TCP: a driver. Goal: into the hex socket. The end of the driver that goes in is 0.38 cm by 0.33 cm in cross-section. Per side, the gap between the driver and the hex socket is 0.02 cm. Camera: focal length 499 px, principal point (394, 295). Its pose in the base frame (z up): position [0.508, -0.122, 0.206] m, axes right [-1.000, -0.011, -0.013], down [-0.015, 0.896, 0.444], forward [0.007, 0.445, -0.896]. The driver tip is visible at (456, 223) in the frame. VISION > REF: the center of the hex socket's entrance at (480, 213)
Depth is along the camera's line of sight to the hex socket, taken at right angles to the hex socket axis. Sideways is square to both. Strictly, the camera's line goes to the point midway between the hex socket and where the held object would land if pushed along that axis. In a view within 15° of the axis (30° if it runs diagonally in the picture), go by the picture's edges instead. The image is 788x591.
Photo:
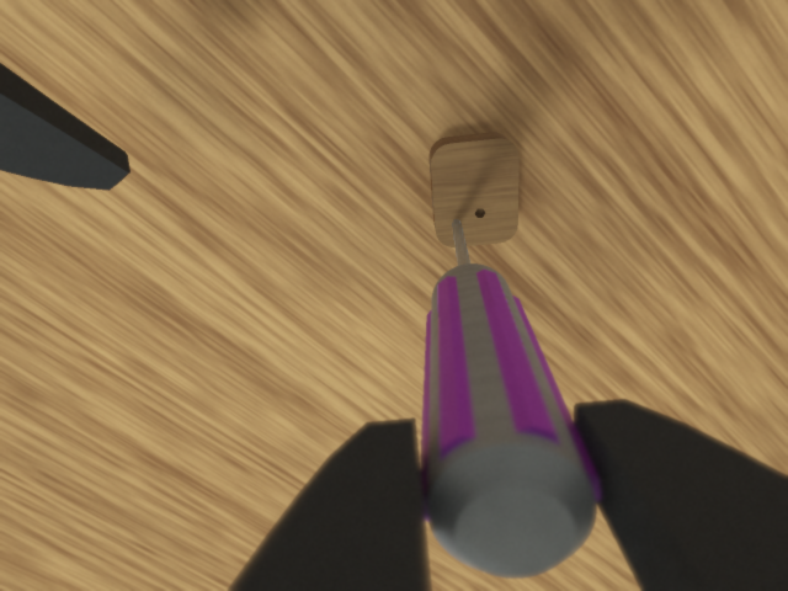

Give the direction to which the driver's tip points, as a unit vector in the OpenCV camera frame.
[0.08, -0.35, 0.93]
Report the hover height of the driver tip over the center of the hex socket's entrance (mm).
1.6 mm
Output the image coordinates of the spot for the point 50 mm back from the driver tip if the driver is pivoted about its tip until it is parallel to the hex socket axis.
(472, 274)
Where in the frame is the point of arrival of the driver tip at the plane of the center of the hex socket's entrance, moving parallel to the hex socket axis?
(456, 221)
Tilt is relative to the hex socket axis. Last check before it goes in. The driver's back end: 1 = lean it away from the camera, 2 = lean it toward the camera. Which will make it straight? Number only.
1
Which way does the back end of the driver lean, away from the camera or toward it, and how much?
Toward the camera, 7 degrees.
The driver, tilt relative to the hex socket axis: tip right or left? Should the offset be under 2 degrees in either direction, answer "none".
none
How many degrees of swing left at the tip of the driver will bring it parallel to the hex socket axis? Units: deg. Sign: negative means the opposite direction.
1
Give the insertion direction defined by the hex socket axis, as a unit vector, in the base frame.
[0.00, 0.00, -1.00]
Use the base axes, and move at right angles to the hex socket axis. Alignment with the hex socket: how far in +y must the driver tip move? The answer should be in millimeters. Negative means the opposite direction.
-3.7
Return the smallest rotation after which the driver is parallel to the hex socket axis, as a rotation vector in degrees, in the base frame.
[-6, -4, 0]
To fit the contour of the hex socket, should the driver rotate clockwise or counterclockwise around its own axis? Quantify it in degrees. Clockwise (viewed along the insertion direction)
Unclear from this view: somewhere between 10 degrees clockwise and 22 degrees counterclockwise. A closer look or another angle would help.
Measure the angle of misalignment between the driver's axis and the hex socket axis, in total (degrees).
7 degrees
